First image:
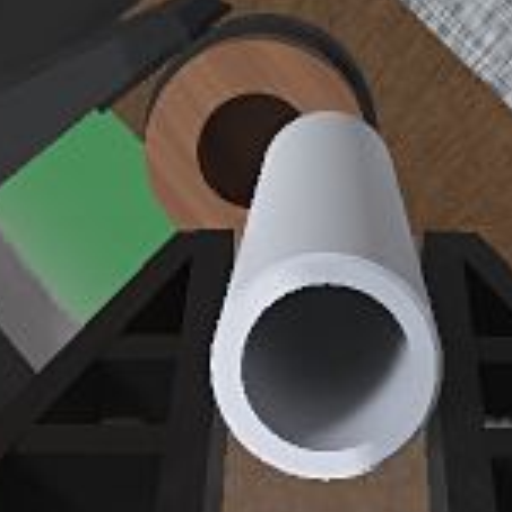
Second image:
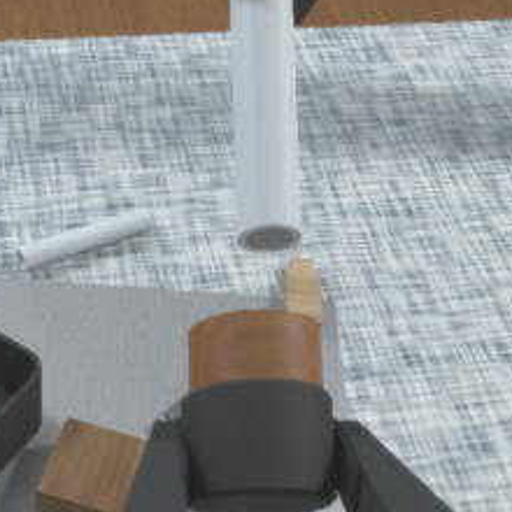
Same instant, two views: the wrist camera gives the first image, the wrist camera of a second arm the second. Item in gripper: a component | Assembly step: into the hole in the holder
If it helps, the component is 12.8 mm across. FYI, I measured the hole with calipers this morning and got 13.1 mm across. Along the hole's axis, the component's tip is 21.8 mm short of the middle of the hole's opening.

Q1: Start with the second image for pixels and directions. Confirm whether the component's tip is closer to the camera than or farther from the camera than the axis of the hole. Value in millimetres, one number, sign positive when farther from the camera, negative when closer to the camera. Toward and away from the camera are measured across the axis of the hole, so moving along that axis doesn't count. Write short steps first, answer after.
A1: Tip at x=269, y=239, hole at x=253, y=332
Gap along the axis ≈ 21.8 mm
Pushed straight in, it lands at x=273, y=343
Its miss has a component of 12.2 px farther from the camera
Scale that way ≈ 1.73 px/mm
Offset = 12.2 / 1.73 = 7.1 mm
So: 7.1
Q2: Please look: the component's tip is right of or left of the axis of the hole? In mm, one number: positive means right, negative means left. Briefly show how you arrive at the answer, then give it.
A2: Tip at x=269, y=239, hole at x=253, y=332
Gap along the axis ≈ 21.8 mm
Pushed straight in, it lands at x=273, y=343
Its miss has a component of 19.4 px right
Scale that way ≈ 5.31 px/mm
Offset = 19.4 / 5.31 = 3.7 mm
So: 3.7
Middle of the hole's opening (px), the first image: x=256, y=151
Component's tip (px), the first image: x=327, y=175
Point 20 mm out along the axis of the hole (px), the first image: x=248, y=175
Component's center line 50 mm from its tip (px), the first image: x=327, y=270
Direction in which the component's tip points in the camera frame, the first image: [0.01, -0.08, 1.00]
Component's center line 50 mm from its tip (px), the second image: x=261, y=17
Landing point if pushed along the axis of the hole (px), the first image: x=327, y=149
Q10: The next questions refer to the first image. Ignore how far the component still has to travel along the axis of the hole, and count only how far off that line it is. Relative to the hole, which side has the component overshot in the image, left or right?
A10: Right
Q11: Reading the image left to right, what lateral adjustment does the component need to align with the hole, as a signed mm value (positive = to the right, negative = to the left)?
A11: -7.9 mm
